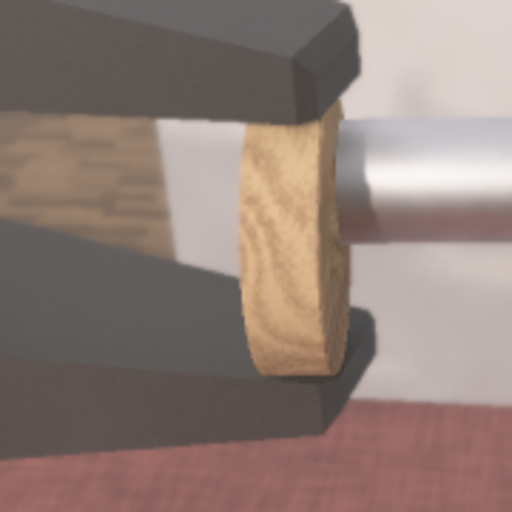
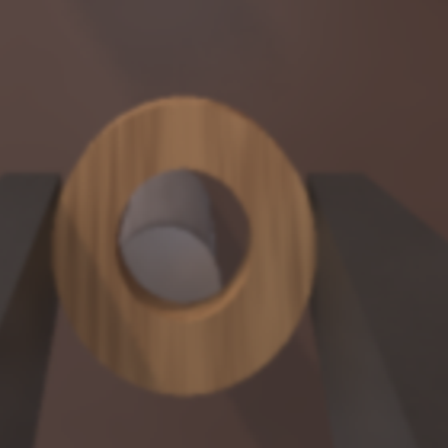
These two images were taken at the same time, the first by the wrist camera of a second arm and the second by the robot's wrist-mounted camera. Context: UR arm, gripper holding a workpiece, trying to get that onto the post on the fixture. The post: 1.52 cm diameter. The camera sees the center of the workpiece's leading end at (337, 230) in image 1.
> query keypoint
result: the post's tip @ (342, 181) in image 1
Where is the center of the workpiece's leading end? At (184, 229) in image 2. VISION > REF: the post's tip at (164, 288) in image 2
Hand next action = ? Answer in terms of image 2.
Shift the workpiece 3 mm left and 7 mm down in the image. Then push it straight on.

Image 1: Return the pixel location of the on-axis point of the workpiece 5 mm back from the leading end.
(294, 230)

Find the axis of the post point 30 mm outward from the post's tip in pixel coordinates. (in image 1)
(99, 184)

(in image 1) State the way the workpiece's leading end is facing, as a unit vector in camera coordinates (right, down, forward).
[1.00, -0.01, -0.06]

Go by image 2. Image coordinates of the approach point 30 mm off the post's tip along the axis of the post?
(158, 368)

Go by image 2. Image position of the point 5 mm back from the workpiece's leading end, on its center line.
(184, 237)

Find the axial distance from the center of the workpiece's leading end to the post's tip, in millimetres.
0 mm

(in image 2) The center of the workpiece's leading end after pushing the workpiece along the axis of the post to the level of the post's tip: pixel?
(184, 228)

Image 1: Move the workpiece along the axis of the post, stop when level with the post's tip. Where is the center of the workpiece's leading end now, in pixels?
(338, 230)

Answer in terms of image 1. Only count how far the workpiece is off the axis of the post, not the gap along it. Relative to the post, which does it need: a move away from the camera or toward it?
away
